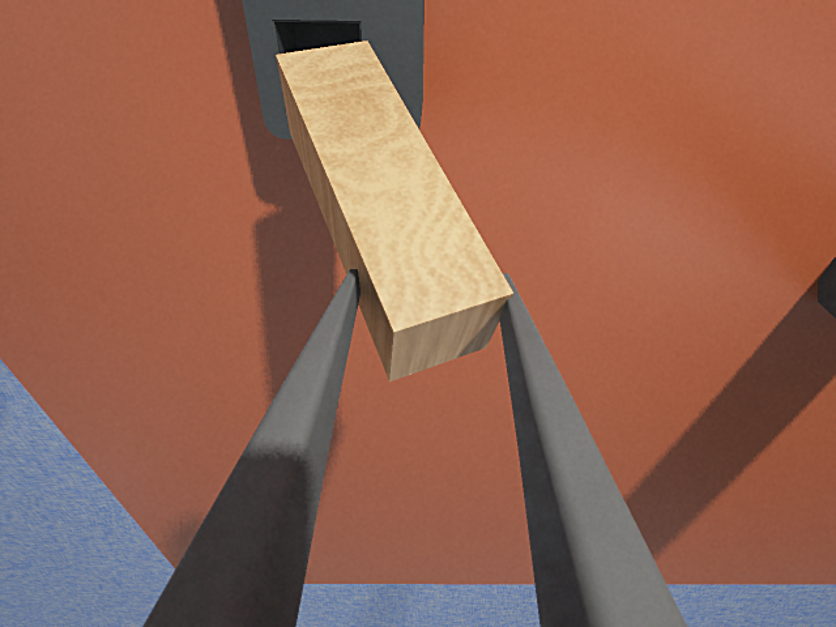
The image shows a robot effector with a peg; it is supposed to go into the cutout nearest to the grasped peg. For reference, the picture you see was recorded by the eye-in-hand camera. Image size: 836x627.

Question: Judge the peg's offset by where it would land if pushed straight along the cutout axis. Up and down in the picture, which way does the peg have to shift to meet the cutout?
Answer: Up
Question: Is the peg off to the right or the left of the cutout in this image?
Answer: The right
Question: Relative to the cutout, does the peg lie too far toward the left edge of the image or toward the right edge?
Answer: It lies too far toward the right edge.
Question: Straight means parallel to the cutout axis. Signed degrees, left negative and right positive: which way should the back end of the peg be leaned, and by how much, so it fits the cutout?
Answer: -24°
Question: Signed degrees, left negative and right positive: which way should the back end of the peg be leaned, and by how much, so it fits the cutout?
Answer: -24°
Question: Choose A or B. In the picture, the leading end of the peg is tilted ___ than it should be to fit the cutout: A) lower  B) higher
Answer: B
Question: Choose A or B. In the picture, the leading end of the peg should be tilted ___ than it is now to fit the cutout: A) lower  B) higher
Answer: A
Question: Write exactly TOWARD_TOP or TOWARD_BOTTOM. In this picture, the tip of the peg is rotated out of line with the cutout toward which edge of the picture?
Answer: TOWARD_TOP
